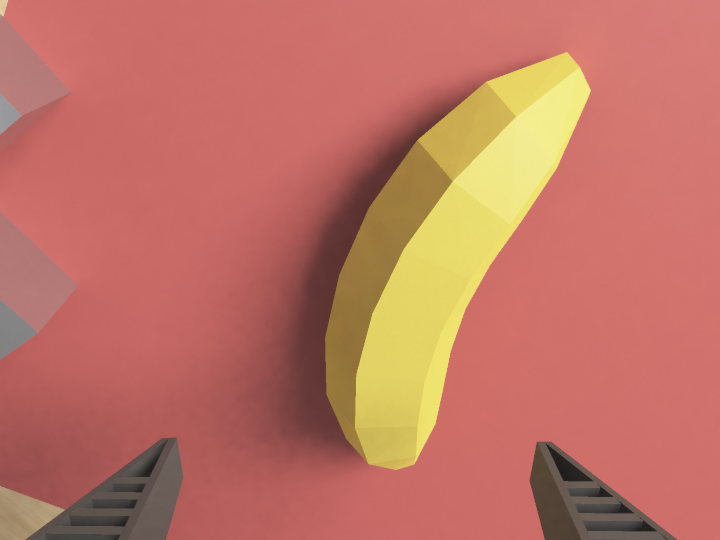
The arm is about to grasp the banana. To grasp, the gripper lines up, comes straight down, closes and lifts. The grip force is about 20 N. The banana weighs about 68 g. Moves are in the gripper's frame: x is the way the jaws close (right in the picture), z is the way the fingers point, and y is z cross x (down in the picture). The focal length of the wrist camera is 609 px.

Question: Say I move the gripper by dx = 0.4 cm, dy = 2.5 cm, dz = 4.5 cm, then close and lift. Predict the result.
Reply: It's held firmly, and lifts cleanly.

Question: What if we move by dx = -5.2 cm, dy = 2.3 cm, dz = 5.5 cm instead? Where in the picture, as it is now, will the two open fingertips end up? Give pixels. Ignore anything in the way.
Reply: (68, 382) and (309, 384)

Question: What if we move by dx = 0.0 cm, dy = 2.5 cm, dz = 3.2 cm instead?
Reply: (223, 441) and (492, 444)

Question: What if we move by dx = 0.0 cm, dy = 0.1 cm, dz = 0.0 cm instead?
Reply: (180, 461) and (532, 464)

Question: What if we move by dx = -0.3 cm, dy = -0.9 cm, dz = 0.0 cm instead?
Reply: (156, 425) and (522, 429)
